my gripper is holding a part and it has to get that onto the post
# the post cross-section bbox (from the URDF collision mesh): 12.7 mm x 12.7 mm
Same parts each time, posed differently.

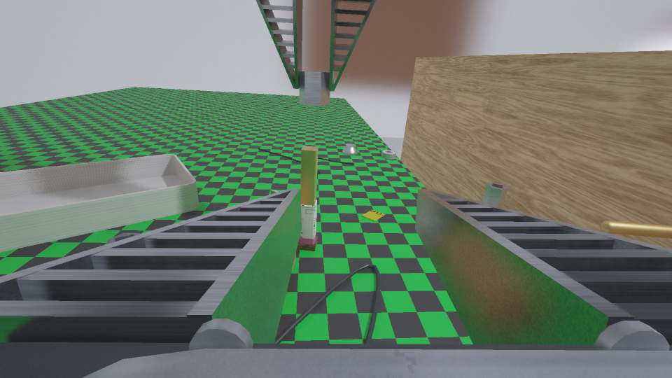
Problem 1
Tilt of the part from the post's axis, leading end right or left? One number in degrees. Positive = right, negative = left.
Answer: 1

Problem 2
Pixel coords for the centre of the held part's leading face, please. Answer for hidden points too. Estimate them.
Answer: (314, 104)

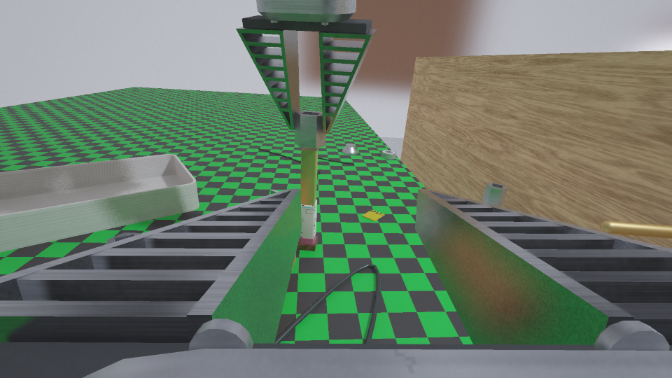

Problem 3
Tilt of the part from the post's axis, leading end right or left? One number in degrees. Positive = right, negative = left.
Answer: 0

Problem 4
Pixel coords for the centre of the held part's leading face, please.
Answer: (309, 144)
